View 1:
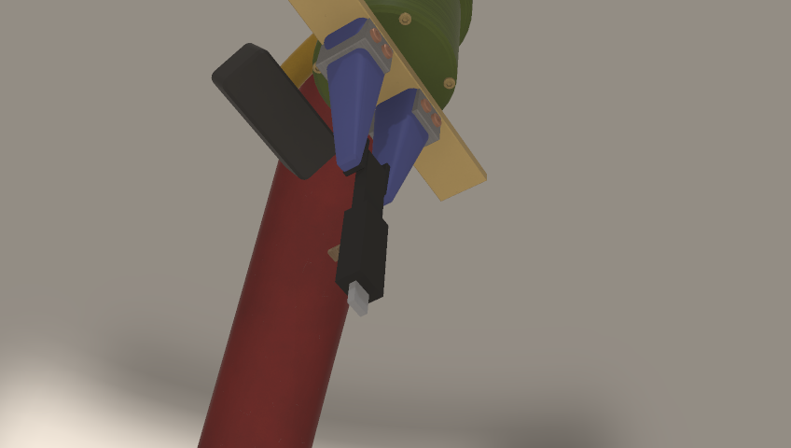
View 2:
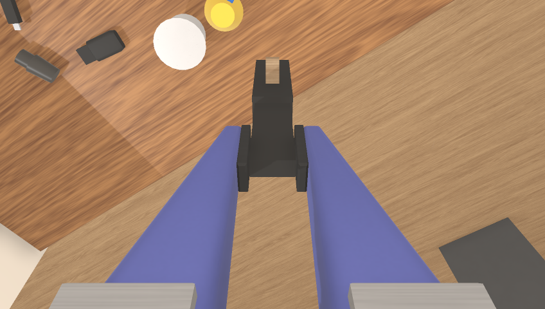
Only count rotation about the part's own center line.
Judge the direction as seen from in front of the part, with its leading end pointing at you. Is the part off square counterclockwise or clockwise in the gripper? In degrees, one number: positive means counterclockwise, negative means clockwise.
0

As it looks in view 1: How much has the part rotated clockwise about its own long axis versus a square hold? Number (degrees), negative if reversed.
0

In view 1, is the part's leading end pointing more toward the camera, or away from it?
toward
